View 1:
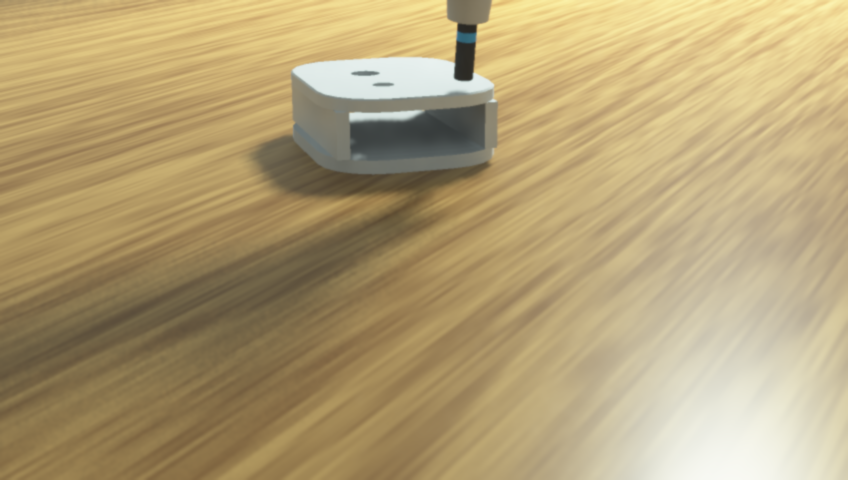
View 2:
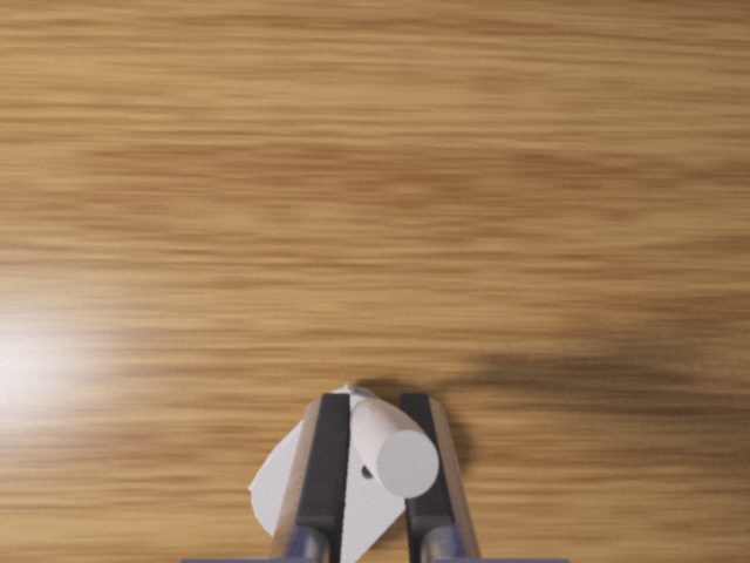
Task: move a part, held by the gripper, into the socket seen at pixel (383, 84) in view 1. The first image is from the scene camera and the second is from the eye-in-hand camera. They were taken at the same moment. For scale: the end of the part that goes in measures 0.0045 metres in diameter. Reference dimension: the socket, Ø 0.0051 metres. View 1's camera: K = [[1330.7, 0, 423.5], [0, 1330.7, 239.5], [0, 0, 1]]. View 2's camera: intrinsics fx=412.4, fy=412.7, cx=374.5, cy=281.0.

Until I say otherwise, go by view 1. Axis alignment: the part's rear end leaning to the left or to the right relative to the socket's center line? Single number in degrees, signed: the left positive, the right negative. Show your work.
Leading end at [463, 78]
10 mm back along its center line: [466, 35]
If it were straight, that would be at [463, 34]
The difference has a component of 2.8 px to the right
At about 4.51 px/mm, that's 2.8 / 4.51 = 0.6 mm
Its rear end leans asin(0.6 / 10) = 3° that way, so its leading end points to the left
So: -3

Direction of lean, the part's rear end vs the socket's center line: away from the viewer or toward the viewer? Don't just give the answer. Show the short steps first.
If it were straight, the part would be seen about 80° from end-on
It's seen about 72° from end-on
Its rear end leans 80 - 72 = 8° toward the viewer, so its leading end points away from the viewer
So: Toward

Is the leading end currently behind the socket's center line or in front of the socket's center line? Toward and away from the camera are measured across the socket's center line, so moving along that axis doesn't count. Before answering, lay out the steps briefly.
View 1: leading end at [463, 78], socket at [383, 84]
View 2: leading end at [362, 410], socket at [369, 471]
Let g be the gap along the axis, d the offset away from view 1's camera, and s the offset to the right in view 1
s ≈ 18.2 mm
In view 1 it looks 1.2 mm out along the axis: 0.98 g + 0.19 d - 0.01 s = 1.2
In view 2 it looks -1.1 mm across the axis (right is positive): -0.91 d - 0.41 s = -1.1
Solving: g = 2.8 mm, d = -7.0 mm
So: In front

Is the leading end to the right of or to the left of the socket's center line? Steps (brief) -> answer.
Leading end at [463, 78], socket at [383, 84]
Gap along the axis ≈ 2.6 mm
Pushed straight in, it lands at [463, 89]
Its miss has a component of 80.1 px to the right
Scale that way ≈ 4.39 px/mm
Offset = 80.1 / 4.39 = 18.2 mm
So: Right

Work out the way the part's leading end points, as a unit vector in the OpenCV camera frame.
[-0.06, 0.91, 0.42]

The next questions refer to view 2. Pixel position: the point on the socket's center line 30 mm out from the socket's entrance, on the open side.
[371, 517]

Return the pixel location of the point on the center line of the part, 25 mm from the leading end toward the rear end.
[371, 421]

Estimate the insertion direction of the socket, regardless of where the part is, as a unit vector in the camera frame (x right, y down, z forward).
[-0.03, 0.08, 1.00]

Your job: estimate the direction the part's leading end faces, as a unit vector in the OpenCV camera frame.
[-0.12, 0.20, 0.97]

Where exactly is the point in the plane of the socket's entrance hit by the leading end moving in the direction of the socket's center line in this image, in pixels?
[362, 408]

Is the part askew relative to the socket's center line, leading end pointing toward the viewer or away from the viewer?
Away

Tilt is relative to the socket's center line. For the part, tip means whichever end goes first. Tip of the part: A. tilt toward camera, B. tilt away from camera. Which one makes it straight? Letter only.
A

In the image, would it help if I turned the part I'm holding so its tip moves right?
Yes

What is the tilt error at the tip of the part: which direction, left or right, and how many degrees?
Left, 5°
